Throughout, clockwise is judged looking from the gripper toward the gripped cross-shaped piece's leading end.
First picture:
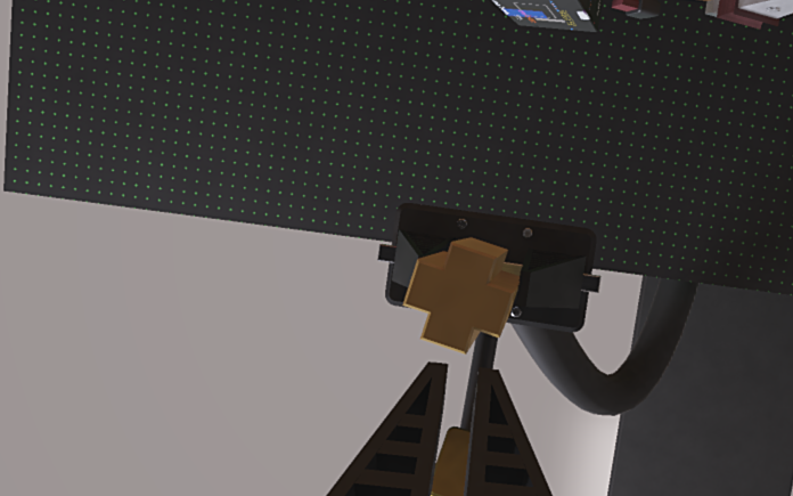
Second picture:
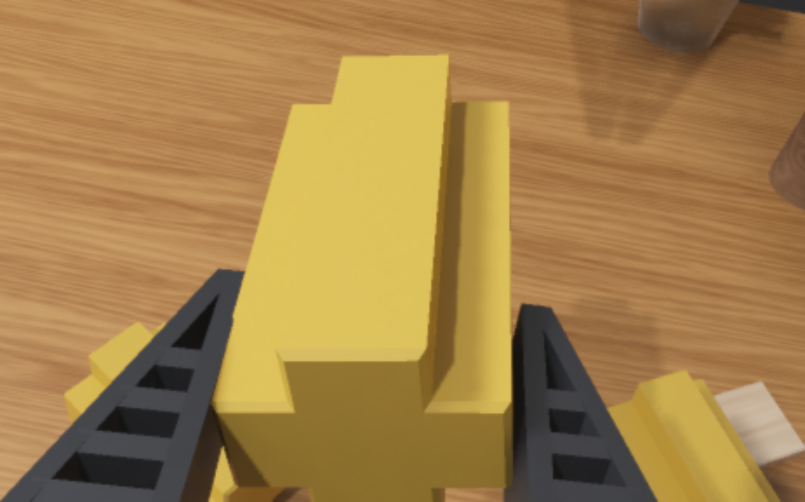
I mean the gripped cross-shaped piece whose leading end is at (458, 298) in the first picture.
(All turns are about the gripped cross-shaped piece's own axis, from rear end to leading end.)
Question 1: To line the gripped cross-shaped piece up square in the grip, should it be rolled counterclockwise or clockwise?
clockwise
